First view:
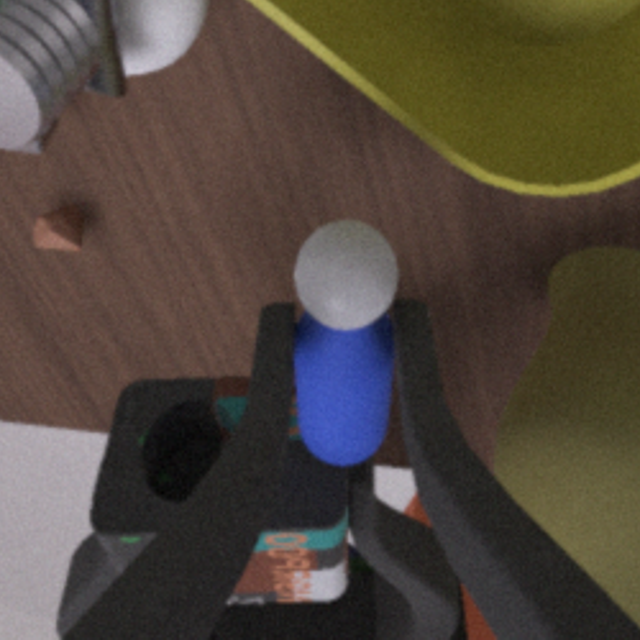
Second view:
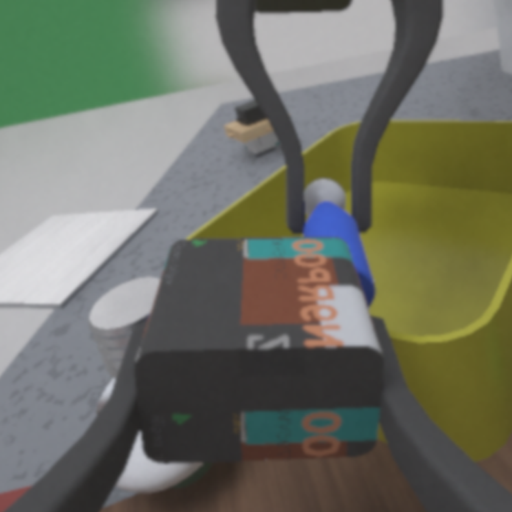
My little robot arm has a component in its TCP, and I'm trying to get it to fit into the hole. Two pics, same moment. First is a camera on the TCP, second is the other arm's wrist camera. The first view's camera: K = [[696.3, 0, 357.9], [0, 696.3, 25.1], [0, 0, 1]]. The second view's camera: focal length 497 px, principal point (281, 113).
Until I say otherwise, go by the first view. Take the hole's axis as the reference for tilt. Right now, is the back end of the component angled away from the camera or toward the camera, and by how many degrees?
Toward the camera, 3 degrees
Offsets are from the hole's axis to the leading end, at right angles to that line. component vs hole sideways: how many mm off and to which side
25.0 mm, right
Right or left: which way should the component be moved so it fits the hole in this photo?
left
